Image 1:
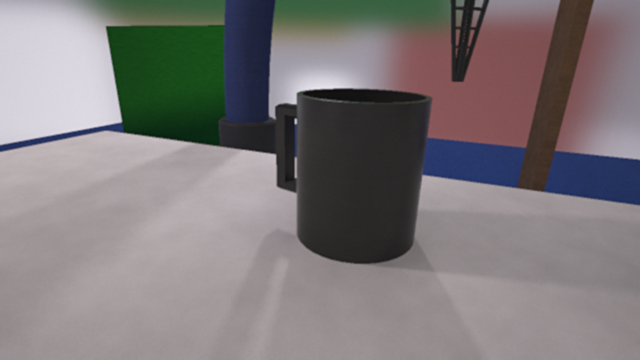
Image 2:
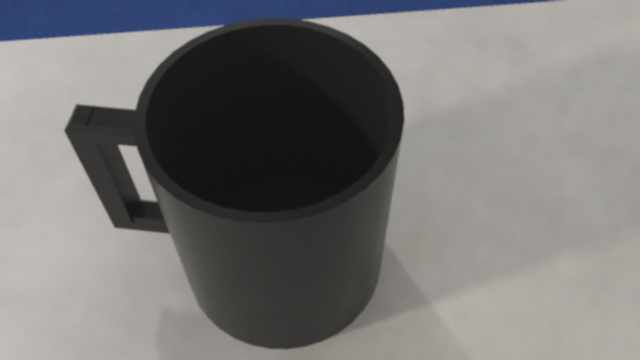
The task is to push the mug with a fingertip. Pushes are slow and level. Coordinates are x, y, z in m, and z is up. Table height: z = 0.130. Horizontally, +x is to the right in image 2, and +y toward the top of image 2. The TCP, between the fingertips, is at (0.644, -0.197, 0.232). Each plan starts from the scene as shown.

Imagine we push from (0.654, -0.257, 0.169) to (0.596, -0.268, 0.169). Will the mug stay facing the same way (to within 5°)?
No.

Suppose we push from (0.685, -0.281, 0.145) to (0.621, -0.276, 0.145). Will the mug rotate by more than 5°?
Yes.

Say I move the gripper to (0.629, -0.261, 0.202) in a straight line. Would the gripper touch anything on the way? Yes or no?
Yes

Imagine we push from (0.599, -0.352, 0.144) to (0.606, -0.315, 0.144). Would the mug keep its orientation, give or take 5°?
No.

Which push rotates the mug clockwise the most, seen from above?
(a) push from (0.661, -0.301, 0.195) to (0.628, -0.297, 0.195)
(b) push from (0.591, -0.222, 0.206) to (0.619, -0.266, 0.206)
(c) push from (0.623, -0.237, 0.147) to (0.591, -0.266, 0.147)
(b)

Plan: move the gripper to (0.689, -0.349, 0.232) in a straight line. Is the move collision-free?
Yes

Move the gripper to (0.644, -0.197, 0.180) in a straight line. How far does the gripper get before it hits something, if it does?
All the way

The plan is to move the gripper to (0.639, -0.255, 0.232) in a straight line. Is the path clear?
Yes
